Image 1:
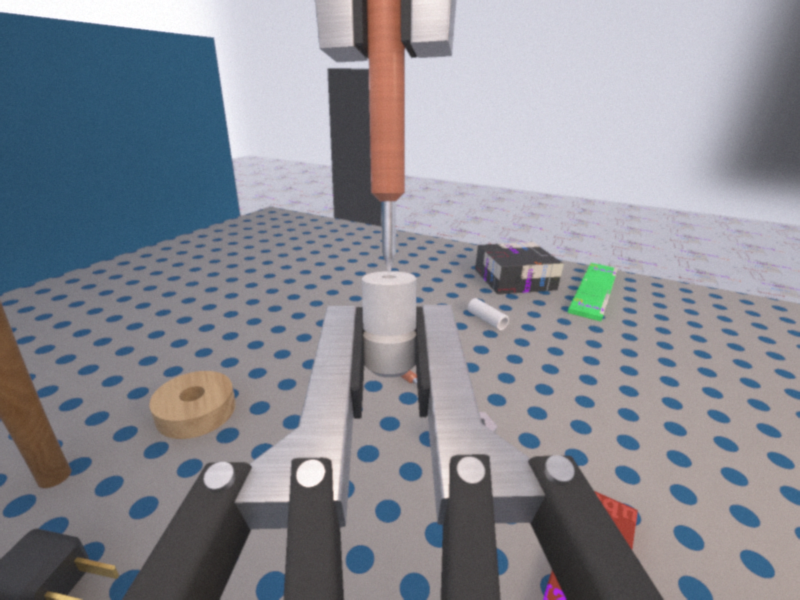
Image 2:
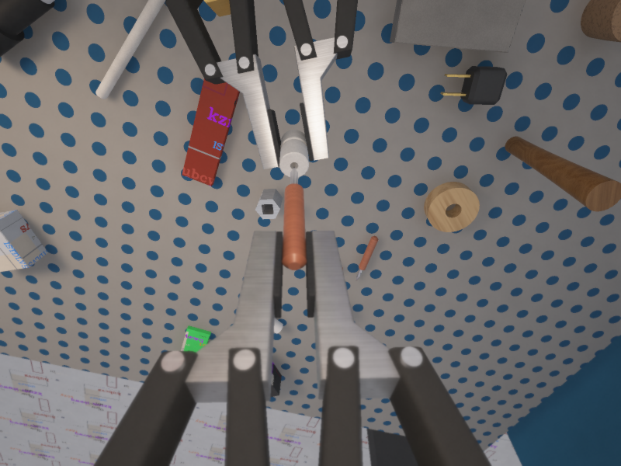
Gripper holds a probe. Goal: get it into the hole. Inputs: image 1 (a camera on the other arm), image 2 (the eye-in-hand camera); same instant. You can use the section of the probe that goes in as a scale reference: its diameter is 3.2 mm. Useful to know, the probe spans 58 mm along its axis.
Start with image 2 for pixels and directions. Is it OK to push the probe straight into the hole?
Yes. It's lined up and straight, so push it straight in.
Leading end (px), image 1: (389, 272)
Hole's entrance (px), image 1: (389, 276)
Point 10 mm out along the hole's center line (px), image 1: (388, 234)
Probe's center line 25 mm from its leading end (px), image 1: (388, 161)
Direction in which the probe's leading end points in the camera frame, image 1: [0.00, 0.96, 0.27]
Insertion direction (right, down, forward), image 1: [0.00, 0.96, 0.27]
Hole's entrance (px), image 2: (294, 165)
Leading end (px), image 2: (294, 167)
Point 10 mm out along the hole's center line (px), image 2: (294, 178)
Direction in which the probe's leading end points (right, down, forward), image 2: [-0.04, -0.68, 0.74]
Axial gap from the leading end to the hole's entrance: 1 mm
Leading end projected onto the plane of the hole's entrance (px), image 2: (294, 165)
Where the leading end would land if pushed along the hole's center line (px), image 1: (389, 276)
